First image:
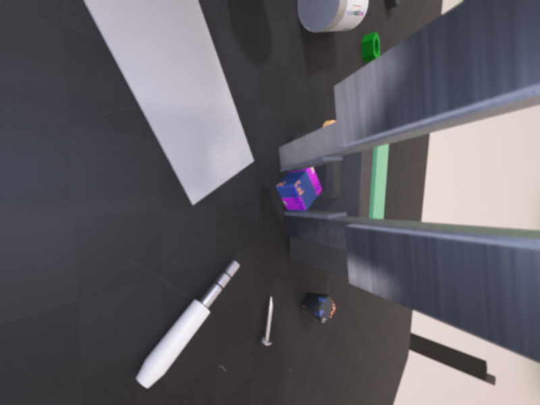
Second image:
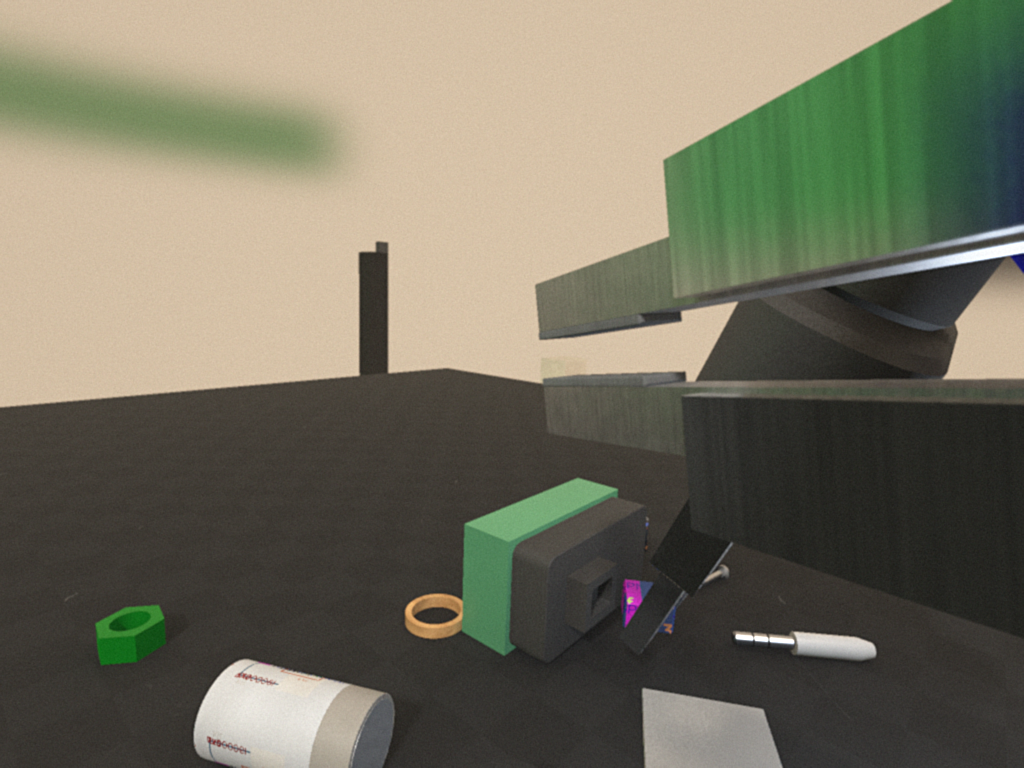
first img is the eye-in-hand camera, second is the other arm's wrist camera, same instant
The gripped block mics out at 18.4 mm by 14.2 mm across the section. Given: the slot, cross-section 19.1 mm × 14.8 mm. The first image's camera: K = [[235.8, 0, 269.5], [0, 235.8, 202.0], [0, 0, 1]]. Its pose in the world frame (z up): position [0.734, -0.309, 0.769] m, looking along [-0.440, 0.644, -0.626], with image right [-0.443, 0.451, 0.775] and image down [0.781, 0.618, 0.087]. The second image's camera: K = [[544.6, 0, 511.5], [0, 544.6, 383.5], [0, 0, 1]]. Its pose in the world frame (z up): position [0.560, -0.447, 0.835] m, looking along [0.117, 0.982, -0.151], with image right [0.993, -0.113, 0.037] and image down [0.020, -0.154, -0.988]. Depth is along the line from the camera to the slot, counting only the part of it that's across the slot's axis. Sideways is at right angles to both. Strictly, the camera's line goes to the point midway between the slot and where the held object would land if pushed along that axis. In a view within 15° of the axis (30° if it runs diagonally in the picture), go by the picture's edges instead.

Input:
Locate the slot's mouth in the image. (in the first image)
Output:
(315, 175)
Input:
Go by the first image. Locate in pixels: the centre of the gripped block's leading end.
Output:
(308, 177)
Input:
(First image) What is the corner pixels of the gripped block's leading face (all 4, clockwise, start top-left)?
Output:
(295, 167), (311, 165), (321, 188), (304, 189)
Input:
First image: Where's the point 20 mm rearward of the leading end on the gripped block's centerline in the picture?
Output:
(292, 196)
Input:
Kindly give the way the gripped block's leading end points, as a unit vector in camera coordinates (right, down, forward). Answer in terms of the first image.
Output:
[0.54, -0.61, 0.58]
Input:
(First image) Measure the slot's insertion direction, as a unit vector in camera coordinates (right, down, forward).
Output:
[0.63, -0.09, 0.77]
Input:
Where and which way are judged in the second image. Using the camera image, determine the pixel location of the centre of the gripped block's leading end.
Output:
(623, 603)
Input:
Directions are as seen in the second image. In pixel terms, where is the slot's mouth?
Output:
(601, 597)
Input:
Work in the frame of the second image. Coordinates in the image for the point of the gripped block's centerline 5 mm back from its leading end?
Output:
(633, 604)
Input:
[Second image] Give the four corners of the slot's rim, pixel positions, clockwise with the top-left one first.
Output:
(592, 590), (612, 576), (610, 603), (590, 619)
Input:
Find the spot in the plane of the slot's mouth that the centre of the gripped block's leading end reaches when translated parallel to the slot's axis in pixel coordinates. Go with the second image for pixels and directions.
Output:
(603, 594)
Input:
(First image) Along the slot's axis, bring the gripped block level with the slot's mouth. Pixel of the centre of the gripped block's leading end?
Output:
(316, 177)
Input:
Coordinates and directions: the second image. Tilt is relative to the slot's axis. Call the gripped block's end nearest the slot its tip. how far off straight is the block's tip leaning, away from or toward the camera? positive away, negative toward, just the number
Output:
-28.2°
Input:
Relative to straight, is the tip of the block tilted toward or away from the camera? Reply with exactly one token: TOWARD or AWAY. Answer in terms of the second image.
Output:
TOWARD
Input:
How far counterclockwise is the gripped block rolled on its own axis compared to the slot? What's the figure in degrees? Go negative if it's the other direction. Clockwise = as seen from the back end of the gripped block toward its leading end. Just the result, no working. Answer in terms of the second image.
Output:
7.5
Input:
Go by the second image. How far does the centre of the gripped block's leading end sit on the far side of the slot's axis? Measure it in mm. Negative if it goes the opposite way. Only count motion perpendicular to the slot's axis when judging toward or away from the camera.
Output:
1
